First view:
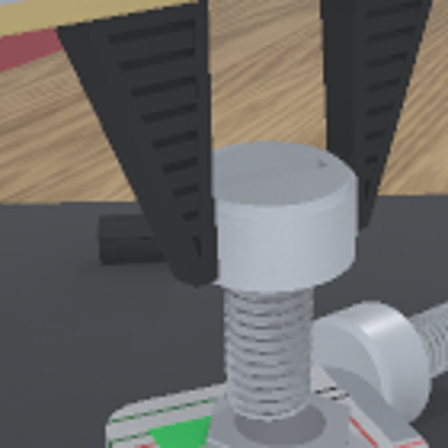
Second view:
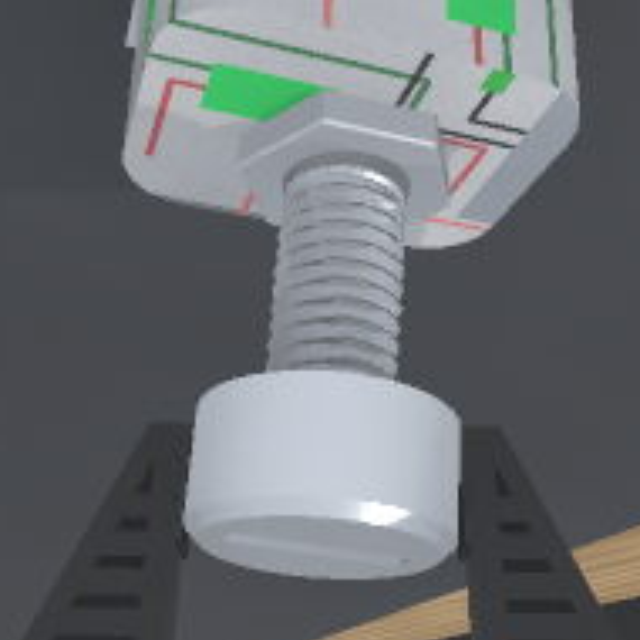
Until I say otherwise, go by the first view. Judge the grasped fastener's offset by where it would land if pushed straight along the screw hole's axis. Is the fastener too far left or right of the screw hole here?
left

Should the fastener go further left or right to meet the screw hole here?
right

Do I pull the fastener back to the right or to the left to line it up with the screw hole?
right

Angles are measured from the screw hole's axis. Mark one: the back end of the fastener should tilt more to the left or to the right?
right

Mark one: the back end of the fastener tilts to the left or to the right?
left

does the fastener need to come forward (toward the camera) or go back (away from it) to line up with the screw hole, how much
forward, 2.1 mm

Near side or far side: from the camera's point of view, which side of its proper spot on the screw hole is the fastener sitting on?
Far side
